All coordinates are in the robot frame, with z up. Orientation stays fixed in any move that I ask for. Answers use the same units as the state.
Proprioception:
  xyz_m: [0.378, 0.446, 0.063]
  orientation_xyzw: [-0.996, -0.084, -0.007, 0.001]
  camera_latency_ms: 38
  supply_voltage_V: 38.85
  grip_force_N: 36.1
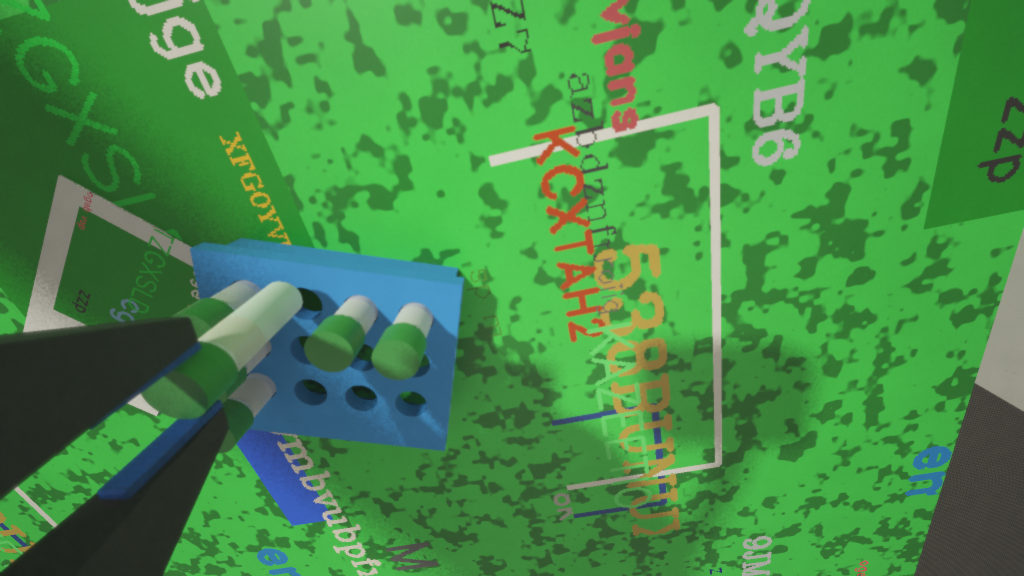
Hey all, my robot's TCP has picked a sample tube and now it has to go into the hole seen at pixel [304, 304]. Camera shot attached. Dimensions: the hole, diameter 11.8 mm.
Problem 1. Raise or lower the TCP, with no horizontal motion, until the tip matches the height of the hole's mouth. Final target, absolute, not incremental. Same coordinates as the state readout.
[0.378, 0.446, 0.055]
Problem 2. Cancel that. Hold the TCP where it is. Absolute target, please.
[0.378, 0.446, 0.063]
